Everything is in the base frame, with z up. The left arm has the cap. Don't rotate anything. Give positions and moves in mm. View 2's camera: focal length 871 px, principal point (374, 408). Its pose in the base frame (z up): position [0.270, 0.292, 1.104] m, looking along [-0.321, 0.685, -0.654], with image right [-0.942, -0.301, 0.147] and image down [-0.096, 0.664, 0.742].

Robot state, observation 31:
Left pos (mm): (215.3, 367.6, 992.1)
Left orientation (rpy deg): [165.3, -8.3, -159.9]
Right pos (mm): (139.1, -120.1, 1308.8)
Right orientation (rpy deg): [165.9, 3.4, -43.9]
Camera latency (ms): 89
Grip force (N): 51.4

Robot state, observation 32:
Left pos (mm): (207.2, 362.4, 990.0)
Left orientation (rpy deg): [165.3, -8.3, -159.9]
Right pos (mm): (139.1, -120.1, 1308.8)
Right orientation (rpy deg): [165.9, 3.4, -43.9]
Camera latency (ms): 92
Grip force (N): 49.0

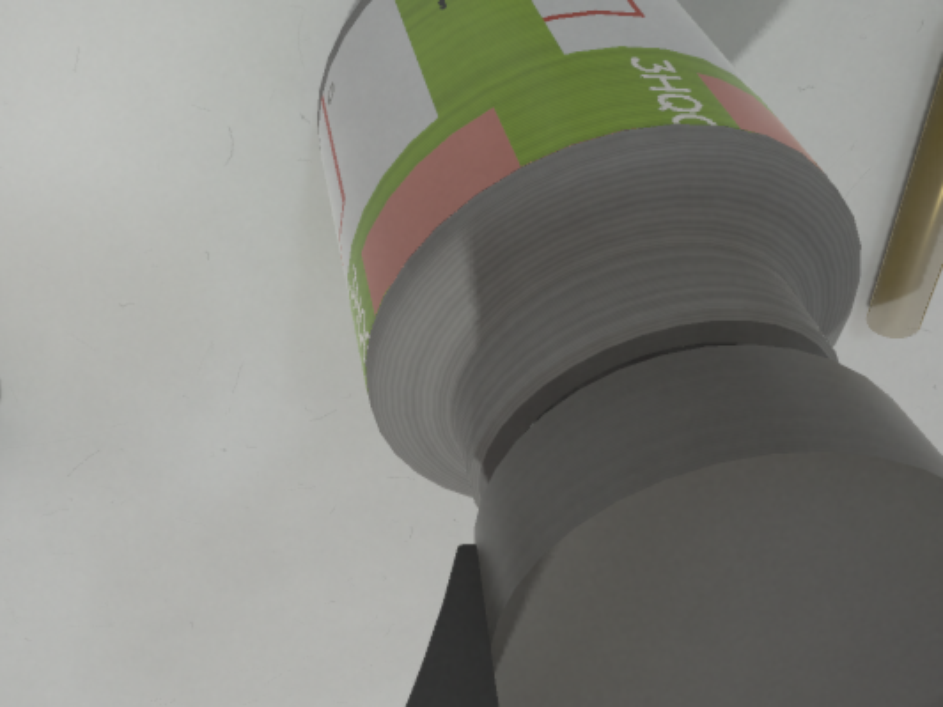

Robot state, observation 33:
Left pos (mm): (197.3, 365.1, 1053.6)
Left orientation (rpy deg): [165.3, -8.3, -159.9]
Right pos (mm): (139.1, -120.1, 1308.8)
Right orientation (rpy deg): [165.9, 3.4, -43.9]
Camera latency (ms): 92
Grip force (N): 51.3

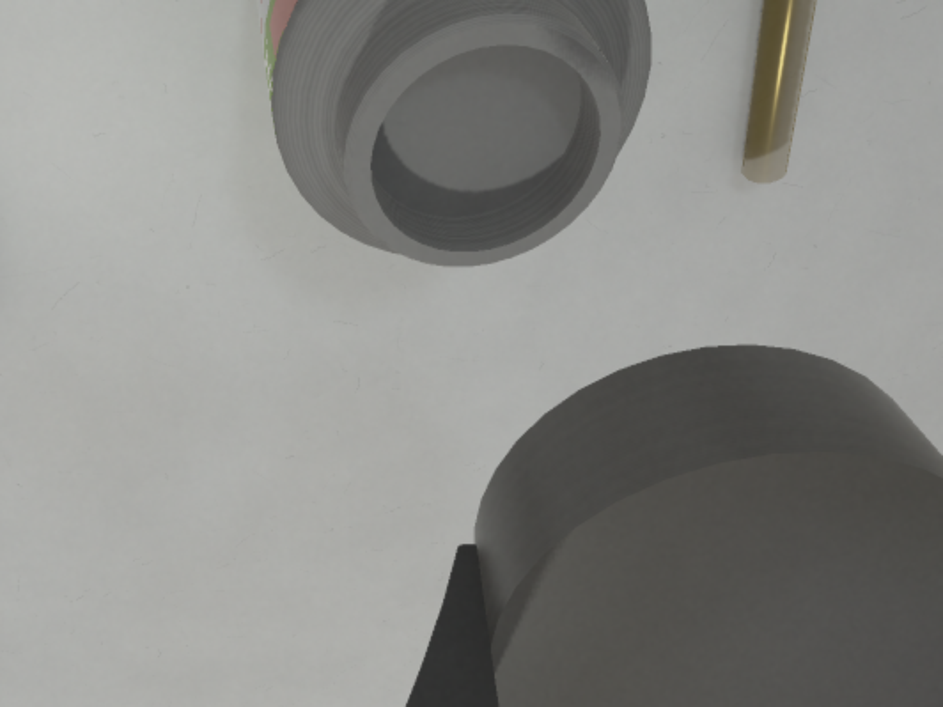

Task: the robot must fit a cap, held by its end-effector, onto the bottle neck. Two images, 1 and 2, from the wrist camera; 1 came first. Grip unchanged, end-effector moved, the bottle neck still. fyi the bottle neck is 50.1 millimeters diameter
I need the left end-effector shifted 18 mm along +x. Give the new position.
(215.3, 365.1, 1053.6)

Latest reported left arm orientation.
[165.3, -8.3, -159.9]
